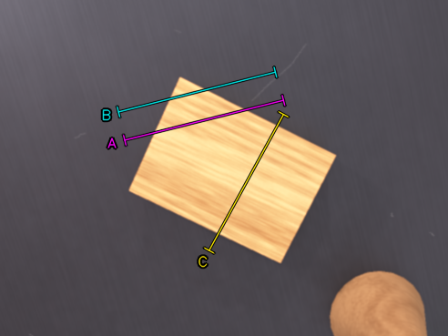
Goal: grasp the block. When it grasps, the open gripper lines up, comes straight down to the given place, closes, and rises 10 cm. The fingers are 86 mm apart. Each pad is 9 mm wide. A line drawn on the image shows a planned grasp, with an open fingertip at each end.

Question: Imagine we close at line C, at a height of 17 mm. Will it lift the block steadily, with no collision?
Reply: Yes
